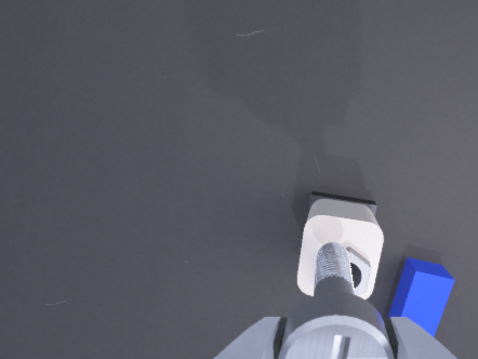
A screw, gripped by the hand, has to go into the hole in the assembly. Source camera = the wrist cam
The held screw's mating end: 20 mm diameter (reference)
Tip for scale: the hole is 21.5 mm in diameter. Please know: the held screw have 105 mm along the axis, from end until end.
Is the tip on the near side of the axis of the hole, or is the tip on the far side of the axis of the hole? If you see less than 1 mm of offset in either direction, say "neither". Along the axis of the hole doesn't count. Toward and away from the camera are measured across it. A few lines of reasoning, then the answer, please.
Tip at (332, 256), hole at (345, 276)
Gap along the axis ≈ 10.9 mm
Pushed straight in, it lands at (332, 250)
Its miss has a component of 26.4 px to the near side
Scale that way ≈ 1.41 px/mm
Offset = 26.4 / 1.41 = 18.7 mm
Answer: Near side

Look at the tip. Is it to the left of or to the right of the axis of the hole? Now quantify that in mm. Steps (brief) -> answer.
Tip at (332, 256), hole at (345, 276)
Gap along the axis ≈ 10.9 mm
Pushed straight in, it lands at (332, 250)
Its miss has a component of 12.0 px left
Scale that way ≈ 1.51 px/mm
Offset = 12.0 / 1.51 = 7.9 mm
Answer: Left, 7.9 mm

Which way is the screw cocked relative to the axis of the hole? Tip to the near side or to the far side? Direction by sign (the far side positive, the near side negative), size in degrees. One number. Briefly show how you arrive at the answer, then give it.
If it were straight, the screw would be seen about 20° from end-on
It's seen about 20° from end-on
Its tail end leans 20 - 20 = 0°
Answer: 0

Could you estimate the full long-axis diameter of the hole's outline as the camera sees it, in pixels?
32 px

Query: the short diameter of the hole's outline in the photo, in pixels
29 px

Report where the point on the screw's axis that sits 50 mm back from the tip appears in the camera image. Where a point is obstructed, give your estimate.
(333, 292)

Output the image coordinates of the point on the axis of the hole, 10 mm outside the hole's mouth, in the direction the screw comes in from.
(346, 282)

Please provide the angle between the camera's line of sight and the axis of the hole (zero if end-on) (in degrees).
23 degrees

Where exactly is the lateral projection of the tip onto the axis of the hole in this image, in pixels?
(346, 283)
